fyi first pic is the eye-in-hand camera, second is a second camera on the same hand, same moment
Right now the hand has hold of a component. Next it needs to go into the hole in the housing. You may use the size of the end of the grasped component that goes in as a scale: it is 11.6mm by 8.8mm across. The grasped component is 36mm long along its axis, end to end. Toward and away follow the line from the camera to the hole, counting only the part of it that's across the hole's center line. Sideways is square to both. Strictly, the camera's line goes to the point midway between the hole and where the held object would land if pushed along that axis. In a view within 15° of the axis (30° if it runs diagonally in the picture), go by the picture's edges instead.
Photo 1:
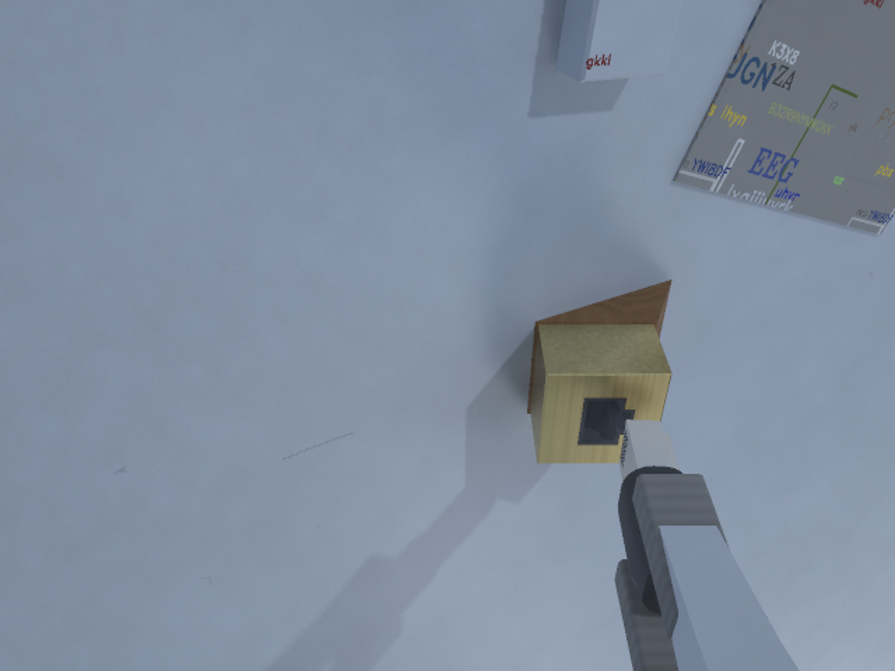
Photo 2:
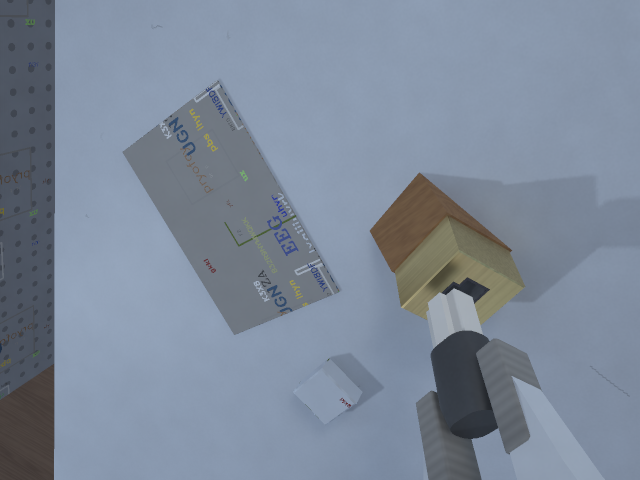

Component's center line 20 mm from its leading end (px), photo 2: [463, 364]
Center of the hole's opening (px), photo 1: [601, 422]
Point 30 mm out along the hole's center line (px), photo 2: [488, 382]

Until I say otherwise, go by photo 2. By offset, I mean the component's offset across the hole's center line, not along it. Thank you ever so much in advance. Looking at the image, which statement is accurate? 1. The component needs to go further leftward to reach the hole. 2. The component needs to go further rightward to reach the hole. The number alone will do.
2

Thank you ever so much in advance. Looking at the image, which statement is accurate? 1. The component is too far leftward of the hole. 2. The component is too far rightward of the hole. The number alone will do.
1
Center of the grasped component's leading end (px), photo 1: [638, 441]
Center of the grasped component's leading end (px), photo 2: [448, 304]

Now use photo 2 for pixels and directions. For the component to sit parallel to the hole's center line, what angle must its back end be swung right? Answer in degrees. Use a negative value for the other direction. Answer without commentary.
1

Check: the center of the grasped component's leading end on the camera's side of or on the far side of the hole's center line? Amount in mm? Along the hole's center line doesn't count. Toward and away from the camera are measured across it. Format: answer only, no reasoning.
5 mm to the camera's side

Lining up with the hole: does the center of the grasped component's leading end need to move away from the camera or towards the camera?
Away
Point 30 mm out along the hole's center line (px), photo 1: [629, 539]
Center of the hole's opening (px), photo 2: [462, 298]
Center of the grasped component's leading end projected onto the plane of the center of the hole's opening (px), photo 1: [633, 421]
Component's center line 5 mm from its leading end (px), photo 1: [643, 458]
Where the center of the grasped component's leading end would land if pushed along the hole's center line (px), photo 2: [444, 289]
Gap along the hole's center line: 6 mm

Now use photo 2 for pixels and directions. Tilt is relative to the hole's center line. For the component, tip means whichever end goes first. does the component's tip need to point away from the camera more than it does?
yes

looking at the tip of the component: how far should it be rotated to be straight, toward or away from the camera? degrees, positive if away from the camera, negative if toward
+5°
